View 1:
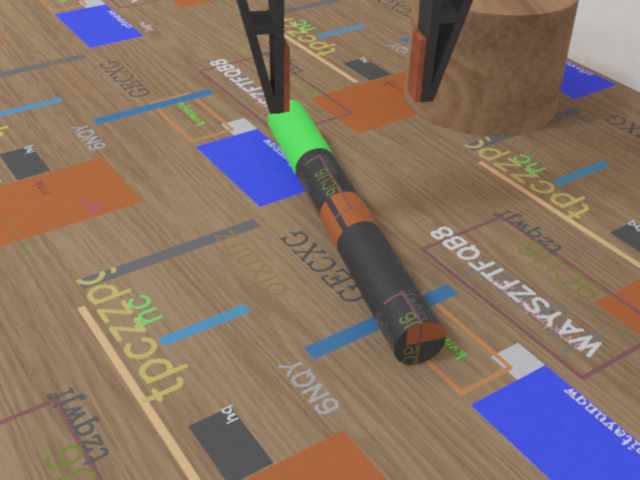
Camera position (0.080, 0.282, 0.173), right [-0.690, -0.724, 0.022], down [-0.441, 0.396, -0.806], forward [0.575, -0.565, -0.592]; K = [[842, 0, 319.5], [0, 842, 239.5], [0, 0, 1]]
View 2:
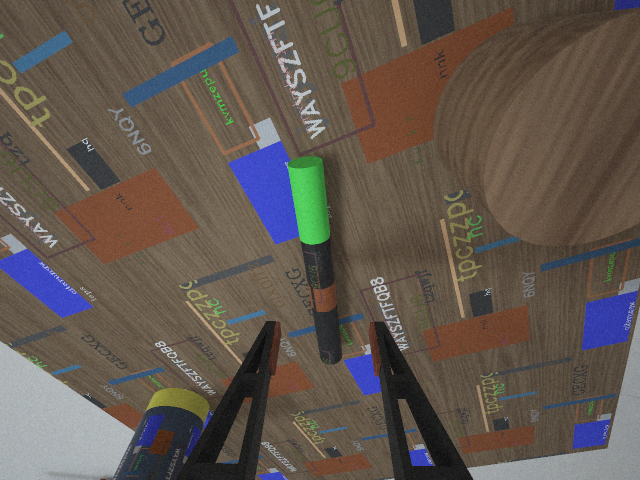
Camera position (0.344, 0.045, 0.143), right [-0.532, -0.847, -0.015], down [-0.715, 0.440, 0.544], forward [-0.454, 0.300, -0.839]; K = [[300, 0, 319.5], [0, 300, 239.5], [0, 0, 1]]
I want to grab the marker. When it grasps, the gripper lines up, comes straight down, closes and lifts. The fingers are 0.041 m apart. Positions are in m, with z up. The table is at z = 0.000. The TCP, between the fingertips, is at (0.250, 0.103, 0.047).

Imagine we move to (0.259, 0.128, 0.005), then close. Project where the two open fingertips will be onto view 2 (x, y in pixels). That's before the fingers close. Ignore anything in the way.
(247, 278) and (315, 278)

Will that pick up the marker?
No.
